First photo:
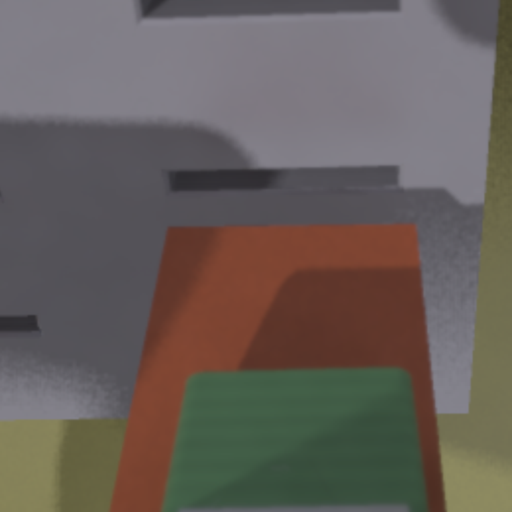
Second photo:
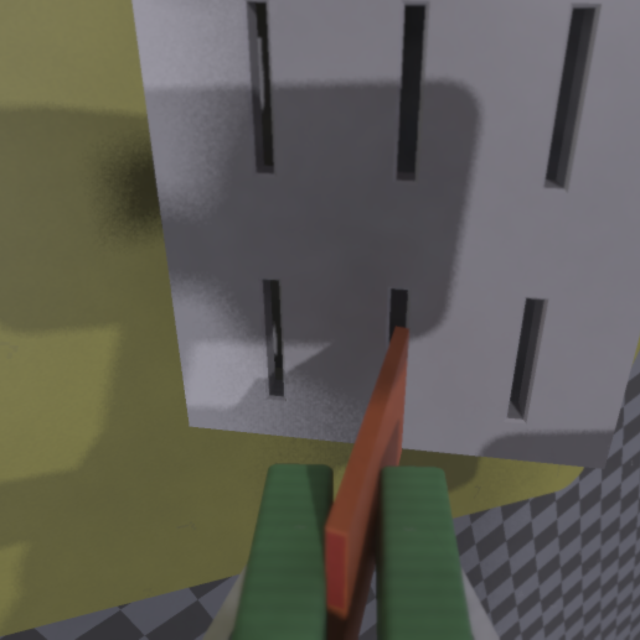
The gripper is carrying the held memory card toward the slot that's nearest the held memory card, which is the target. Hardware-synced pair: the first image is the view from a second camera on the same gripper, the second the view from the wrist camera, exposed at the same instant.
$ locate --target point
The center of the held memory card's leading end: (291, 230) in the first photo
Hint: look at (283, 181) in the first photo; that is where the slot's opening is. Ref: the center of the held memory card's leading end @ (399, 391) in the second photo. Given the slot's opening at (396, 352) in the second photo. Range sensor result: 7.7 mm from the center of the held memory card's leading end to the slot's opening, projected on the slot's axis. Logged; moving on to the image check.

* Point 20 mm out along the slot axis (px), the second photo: (390, 450)
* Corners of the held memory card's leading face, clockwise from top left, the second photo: (396, 325), (409, 328), (401, 450), (389, 447)
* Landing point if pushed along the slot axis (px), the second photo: (400, 359)

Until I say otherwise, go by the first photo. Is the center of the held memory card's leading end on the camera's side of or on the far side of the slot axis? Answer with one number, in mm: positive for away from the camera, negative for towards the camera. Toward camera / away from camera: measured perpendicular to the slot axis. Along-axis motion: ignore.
-0.9
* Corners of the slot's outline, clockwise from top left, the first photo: (166, 174), (399, 168), (399, 189), (170, 194)
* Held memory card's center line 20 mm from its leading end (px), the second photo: (367, 506)
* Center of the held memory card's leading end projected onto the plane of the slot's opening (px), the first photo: (294, 175)
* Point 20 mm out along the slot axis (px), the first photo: (271, 350)

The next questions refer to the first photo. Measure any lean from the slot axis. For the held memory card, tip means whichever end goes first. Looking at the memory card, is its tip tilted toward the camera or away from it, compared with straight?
toward
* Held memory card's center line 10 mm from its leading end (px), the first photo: (286, 331)
